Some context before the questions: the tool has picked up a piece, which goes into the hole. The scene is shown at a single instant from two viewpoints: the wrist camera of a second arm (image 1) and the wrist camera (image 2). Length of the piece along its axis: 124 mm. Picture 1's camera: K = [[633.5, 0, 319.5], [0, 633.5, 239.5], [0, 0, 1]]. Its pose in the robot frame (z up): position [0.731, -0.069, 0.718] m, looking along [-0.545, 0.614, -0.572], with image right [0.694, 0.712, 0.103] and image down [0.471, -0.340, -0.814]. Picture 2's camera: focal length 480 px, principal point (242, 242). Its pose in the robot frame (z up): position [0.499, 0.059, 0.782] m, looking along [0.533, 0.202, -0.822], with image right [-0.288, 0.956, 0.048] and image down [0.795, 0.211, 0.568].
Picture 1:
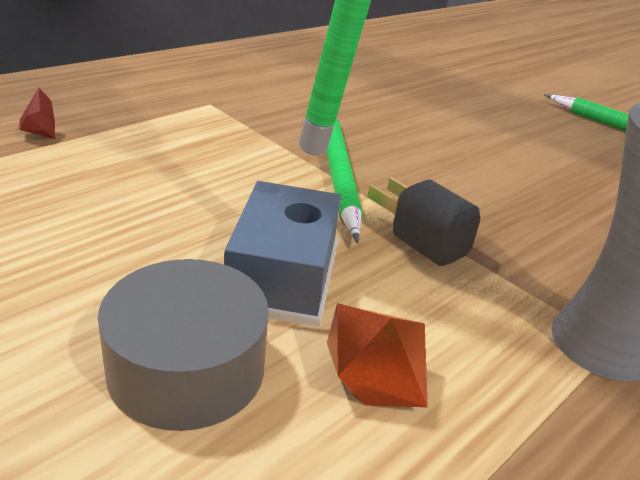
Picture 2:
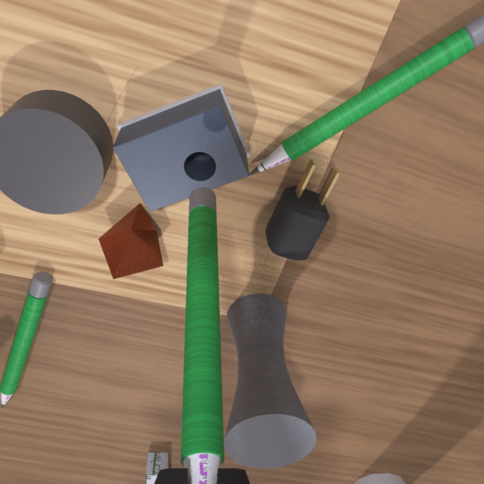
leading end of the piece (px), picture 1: (312, 148)
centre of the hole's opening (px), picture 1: (302, 212)
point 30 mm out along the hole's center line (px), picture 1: (310, 141)
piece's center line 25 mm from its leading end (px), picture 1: (329, 85)
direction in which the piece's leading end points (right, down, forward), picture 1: [-0.24, 0.76, 0.61]
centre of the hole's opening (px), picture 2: (200, 166)
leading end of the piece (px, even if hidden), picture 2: (202, 196)
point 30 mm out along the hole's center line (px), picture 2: (198, 200)
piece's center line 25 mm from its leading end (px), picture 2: (202, 239)
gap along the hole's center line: 27 mm
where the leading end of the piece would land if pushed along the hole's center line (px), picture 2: (203, 166)
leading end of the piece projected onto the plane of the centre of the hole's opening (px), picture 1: (305, 211)
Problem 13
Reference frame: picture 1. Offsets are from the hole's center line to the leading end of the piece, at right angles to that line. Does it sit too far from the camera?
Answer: Yes.
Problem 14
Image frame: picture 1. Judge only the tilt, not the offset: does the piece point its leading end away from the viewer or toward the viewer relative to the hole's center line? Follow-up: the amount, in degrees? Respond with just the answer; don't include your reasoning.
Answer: 3 deg away
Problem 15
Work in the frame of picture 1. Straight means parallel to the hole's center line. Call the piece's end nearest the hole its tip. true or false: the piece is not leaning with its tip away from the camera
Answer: false
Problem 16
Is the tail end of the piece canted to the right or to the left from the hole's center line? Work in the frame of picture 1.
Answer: right
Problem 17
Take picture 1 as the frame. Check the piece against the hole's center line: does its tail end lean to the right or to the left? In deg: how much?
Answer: 8 deg right
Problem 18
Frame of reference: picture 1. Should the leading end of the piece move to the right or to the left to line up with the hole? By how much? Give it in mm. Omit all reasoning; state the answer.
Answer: 1 mm left
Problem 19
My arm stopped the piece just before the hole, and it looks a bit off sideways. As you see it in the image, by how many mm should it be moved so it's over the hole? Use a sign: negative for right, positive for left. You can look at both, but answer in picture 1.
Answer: +1 mm
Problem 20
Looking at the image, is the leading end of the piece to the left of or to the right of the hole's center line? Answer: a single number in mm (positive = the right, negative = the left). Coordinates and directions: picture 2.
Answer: +2
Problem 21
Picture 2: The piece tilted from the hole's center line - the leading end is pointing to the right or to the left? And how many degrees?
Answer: 1 deg left
